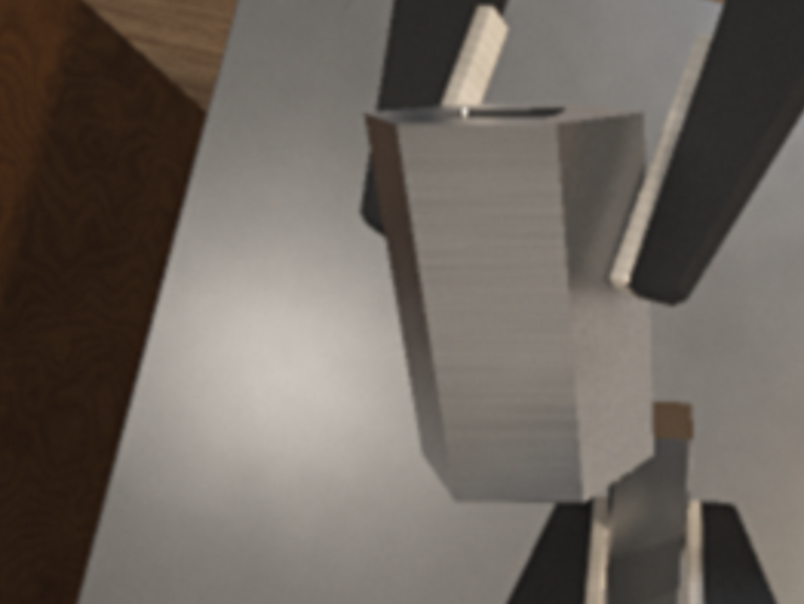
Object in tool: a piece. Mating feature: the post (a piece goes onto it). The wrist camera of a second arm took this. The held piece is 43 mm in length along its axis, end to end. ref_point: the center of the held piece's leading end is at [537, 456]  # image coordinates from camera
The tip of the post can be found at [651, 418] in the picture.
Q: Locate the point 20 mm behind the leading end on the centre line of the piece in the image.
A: [523, 311]
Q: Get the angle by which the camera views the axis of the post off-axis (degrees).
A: 64
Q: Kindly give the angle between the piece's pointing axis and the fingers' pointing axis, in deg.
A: 38
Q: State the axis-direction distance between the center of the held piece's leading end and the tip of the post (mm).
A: 1.6
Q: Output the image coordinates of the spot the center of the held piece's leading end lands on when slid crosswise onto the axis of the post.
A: [652, 409]
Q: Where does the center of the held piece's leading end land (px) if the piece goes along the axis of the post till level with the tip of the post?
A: [538, 466]
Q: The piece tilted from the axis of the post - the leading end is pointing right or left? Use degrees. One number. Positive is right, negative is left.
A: 4
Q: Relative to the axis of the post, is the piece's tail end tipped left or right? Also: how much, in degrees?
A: 4° left
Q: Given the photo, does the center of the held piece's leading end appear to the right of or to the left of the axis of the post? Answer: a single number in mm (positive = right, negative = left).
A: -16.4
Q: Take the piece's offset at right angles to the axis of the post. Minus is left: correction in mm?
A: 16.4 mm
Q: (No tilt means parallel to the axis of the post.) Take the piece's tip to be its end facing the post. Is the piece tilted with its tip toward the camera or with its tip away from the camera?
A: It's tilted 4° with its tip toward the camera.
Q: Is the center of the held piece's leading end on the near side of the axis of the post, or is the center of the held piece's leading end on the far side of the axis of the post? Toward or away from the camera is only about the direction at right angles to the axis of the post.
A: near side
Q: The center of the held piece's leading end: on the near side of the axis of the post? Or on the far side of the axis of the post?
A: near side
